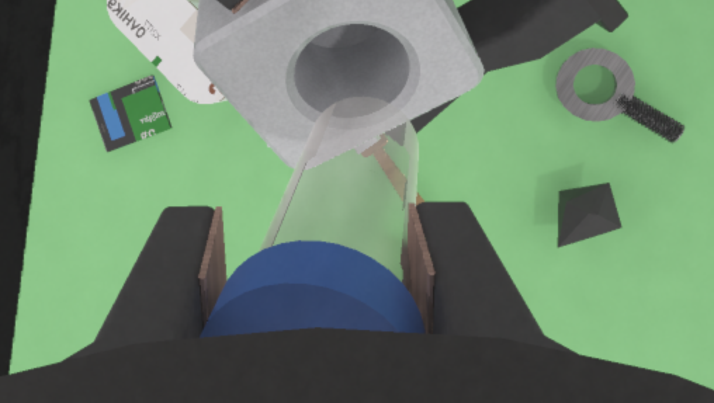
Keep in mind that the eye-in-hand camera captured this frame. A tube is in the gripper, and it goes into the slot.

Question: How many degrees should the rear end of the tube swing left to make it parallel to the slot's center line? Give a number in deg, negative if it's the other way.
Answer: -10
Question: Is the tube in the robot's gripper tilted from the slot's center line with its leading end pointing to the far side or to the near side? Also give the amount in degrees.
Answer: Far side, 21°
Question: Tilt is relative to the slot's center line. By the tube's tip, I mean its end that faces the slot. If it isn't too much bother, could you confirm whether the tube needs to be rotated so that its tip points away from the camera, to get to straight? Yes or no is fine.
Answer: No
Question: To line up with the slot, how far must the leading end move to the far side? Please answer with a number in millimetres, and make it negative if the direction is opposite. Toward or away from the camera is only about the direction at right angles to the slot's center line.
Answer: -5.3
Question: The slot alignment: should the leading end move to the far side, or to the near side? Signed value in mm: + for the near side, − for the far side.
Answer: +5.3
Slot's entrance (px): (353, 78)
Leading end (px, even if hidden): (364, 145)
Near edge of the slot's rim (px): (343, 30)
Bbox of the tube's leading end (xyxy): [316, 100, 413, 190]
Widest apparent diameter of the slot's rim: 117 px
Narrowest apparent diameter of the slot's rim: 93 px
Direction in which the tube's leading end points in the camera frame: [0.18, -0.29, 0.94]
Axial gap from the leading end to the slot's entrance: 14.5 mm
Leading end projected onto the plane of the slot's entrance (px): (354, 98)
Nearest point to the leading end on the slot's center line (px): (362, 124)
